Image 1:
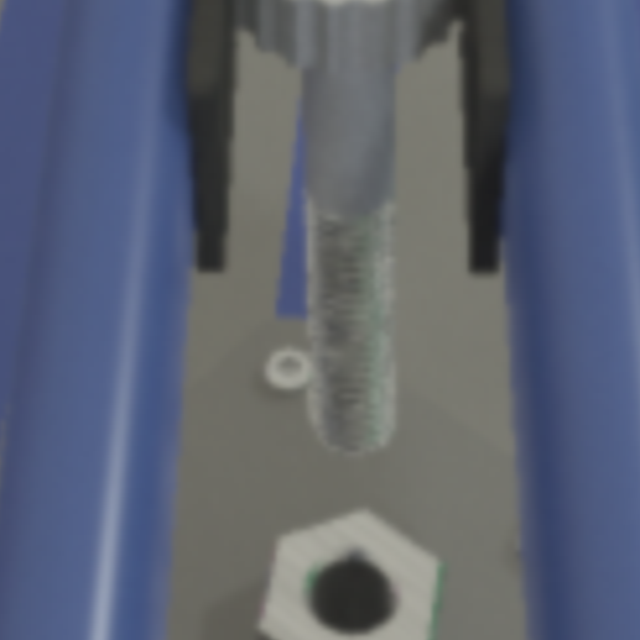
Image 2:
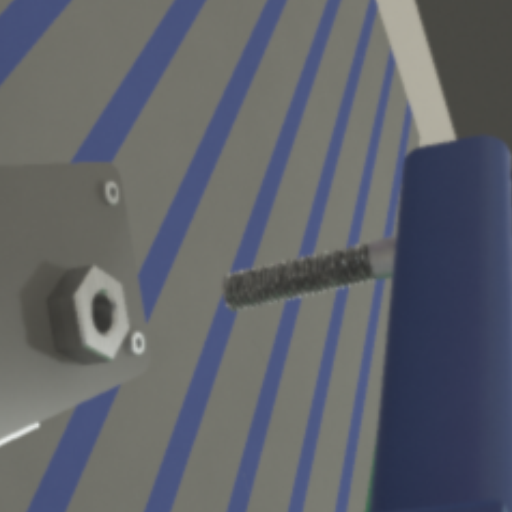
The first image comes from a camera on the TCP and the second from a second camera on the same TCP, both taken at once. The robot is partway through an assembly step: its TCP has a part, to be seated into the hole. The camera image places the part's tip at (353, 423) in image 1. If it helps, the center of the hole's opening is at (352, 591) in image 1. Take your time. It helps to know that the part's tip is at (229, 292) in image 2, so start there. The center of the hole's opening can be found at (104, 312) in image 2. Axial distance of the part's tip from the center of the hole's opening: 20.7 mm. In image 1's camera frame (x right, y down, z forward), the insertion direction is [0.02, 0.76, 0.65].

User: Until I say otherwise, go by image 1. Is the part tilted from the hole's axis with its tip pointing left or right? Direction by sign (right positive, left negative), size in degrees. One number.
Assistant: +1
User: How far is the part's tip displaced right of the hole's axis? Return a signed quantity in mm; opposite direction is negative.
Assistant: 0.0
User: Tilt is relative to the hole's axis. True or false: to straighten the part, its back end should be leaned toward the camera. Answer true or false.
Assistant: true
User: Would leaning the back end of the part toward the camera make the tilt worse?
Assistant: No
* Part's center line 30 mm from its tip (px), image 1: (349, 100)
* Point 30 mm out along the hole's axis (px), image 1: (353, 341)
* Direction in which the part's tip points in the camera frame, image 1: [0.03, 0.81, 0.59]
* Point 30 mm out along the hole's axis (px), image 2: (287, 284)
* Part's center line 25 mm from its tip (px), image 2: (389, 257)
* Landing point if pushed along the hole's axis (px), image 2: (105, 312)
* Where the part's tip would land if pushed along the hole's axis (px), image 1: (352, 589)
